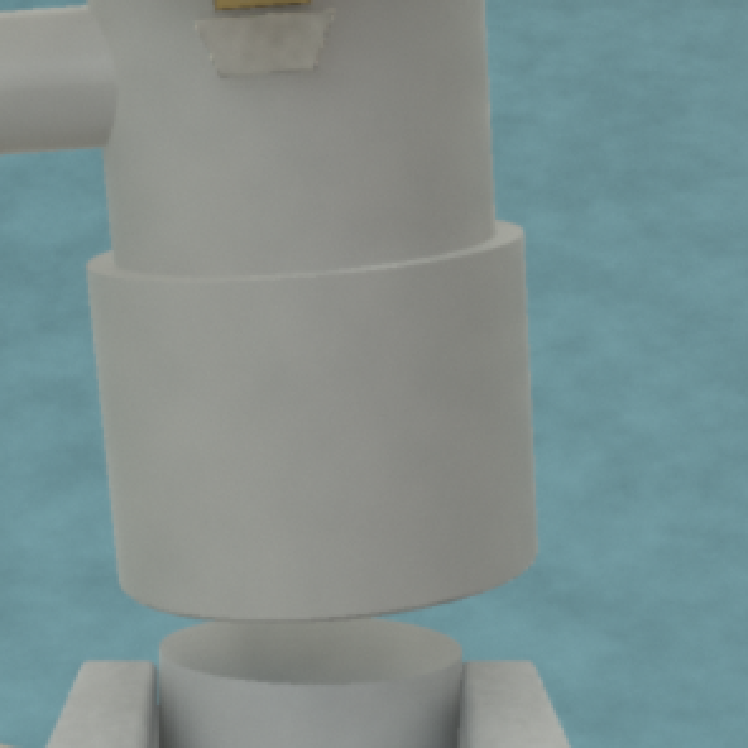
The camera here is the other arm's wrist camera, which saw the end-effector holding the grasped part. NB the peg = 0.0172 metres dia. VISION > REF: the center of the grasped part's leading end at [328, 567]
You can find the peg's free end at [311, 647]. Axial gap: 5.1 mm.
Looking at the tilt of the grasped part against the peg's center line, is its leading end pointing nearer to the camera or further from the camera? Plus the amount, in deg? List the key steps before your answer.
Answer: Leading end at [328, 567]
20 mm back along its center line: [300, 196]
If it were straight, that would be at [334, 194]
The difference has a component of 1.1 px nearer to the camera
At about 1.3 px/mm, that's 1.1 / 1.3 = 0.8 mm
Its back end leans asin(0.8 / 20) = 2° that way, so its leading end points further from the camera
Answer: further, 2 degrees
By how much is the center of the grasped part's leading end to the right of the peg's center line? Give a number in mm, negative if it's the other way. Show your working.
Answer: Leading end at [328, 567], peg at [311, 647]
Gap along the axis ≈ 5.1 mm
Pushed straight on, it lands at [327, 658]
Its miss has a component of 16.2 px to the right
Scale that way ≈ 17.75 px/mm
Offset = 16.2 / 17.75 = 0.9 mm
Answer: +0.9
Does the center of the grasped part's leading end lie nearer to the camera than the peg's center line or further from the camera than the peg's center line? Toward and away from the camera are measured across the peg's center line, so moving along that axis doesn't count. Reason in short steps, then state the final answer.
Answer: Leading end at [328, 567], peg at [311, 647]
Gap along the axis ≈ 5.1 mm
Pushed straight on, it lands at [327, 658]
Its miss has a component of 10.4 px nearer to the camera
Scale that way ≈ 4.17 px/mm
Offset = 10.4 / 4.17 = 2.5 mm
Answer: nearer
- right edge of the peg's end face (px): [462, 649]
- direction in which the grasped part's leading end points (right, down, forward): [0.08, 0.93, 0.35]
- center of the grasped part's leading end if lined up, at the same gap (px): [312, 558]
